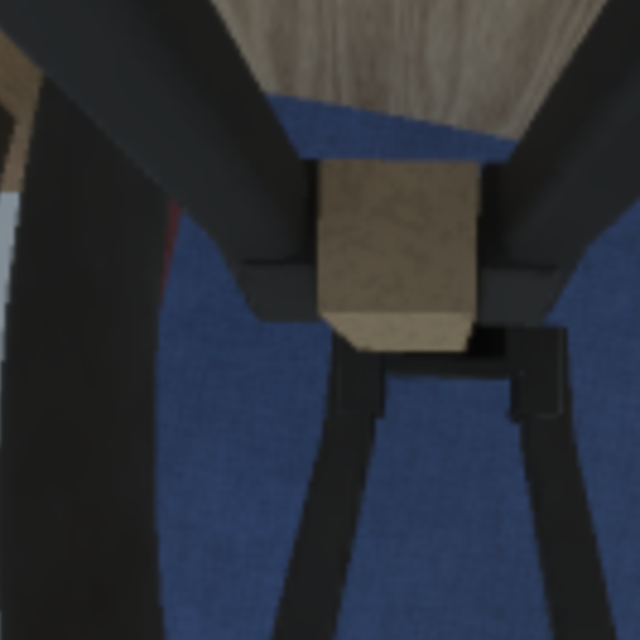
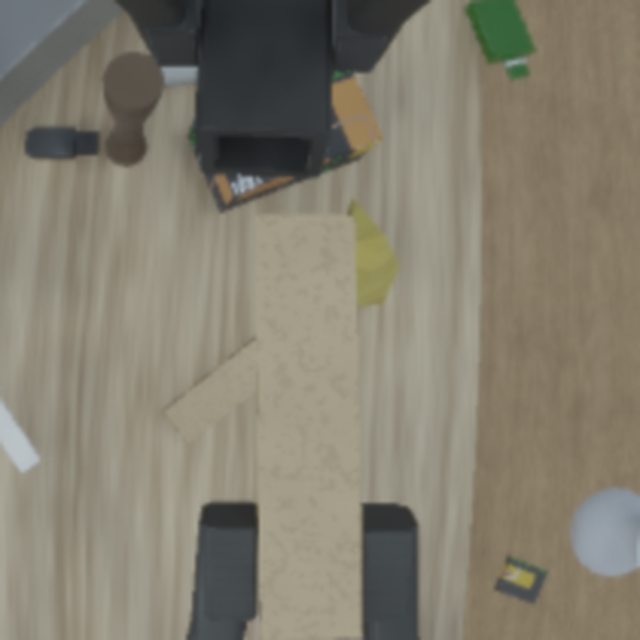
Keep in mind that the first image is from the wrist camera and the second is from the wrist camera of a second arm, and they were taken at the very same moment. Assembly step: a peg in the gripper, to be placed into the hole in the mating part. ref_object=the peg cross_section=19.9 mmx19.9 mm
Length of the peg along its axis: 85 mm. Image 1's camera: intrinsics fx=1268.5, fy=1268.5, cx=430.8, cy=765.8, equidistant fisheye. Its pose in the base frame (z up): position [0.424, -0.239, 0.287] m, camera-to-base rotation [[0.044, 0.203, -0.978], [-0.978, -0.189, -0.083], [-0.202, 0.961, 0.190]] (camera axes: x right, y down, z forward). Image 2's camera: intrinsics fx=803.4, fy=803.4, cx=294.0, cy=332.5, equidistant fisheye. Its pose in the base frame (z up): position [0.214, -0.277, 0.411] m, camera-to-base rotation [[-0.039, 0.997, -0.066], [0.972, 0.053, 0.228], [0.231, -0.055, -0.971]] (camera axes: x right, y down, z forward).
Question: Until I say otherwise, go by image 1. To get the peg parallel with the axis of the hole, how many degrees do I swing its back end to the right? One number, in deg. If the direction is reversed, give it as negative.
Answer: +2

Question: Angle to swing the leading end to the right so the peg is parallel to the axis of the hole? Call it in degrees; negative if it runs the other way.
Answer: -2

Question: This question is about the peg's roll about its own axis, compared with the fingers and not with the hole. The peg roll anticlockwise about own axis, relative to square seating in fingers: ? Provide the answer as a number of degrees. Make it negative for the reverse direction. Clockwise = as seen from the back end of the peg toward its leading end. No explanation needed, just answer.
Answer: 0

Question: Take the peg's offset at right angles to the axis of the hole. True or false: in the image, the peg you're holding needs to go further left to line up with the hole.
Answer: False

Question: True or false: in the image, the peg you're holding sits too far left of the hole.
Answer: True

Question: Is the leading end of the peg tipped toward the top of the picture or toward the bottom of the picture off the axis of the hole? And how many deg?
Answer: down, 1°

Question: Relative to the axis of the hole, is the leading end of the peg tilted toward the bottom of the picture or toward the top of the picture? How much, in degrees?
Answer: down, 1°
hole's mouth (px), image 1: [456, 307]
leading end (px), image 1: [412, 299]
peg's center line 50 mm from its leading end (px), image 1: [405, 268]
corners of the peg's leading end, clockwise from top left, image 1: [361, 248], [465, 250], [462, 351], [359, 349]
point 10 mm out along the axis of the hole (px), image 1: [458, 304]
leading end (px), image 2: [302, 228]
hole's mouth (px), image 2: [261, 155]
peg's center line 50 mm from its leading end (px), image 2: [305, 464]
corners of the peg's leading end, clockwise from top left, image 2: [255, 215], [354, 215], [343, 239], [255, 239]
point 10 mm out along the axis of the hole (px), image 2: [260, 198]
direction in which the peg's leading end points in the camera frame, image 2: [-0.01, -0.99, 0.13]
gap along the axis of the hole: 16 mm
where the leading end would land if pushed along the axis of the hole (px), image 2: [303, 157]
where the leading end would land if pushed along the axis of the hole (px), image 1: [411, 305]
